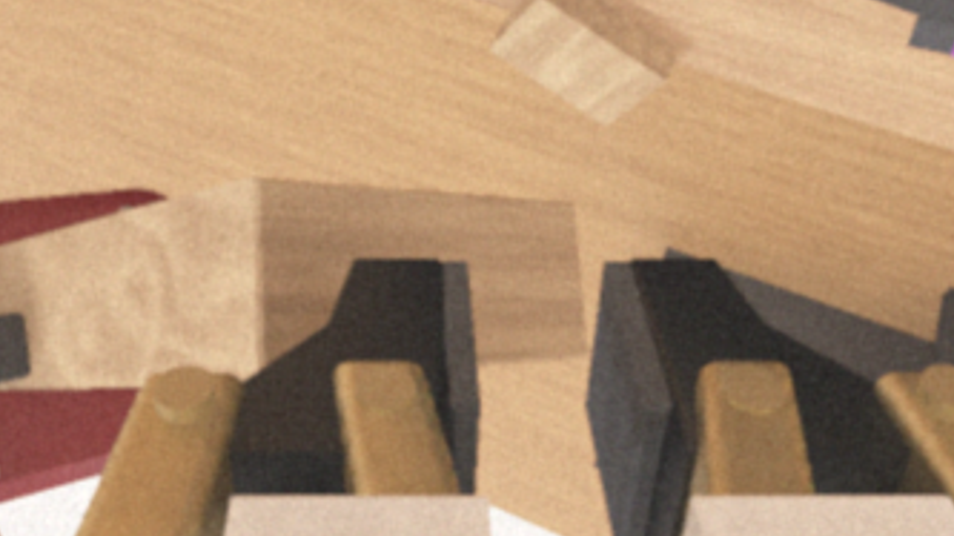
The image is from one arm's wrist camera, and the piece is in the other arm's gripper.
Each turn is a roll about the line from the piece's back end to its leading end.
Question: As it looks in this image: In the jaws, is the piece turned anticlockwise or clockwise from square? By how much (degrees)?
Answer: 8° clockwise
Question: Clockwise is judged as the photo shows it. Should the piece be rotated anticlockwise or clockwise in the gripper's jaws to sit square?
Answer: Anticlockwise
